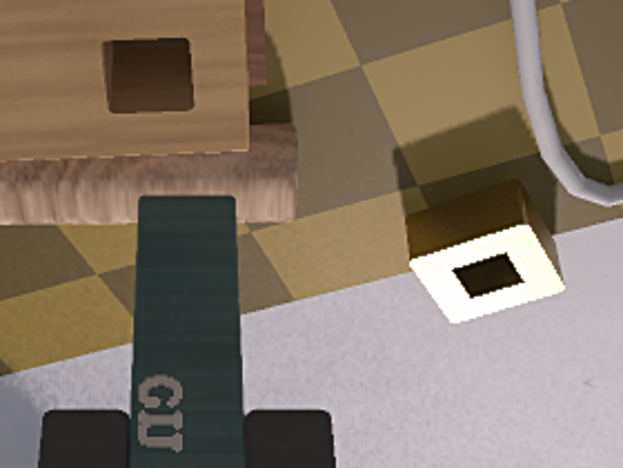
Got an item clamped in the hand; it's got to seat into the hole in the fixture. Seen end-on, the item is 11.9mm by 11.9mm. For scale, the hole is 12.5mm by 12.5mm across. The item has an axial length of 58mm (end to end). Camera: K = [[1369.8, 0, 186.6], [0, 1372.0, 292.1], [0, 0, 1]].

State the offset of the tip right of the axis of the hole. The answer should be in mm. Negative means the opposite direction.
6.0
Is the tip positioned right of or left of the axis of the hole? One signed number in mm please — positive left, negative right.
-6.0
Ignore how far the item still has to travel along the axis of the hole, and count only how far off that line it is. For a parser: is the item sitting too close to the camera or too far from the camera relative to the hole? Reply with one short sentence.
It is too far from the camera.
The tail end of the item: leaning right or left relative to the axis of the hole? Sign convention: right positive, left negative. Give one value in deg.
1
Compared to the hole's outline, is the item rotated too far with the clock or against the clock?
with
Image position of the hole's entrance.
(148, 76)
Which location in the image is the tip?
(187, 232)
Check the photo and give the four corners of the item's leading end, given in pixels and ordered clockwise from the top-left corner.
(138, 195), (235, 195), (233, 267), (140, 267)
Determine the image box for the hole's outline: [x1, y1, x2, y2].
[99, 36, 195, 114]
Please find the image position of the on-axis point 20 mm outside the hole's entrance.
(142, 165)
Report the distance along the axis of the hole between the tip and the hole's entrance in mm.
31.8 mm
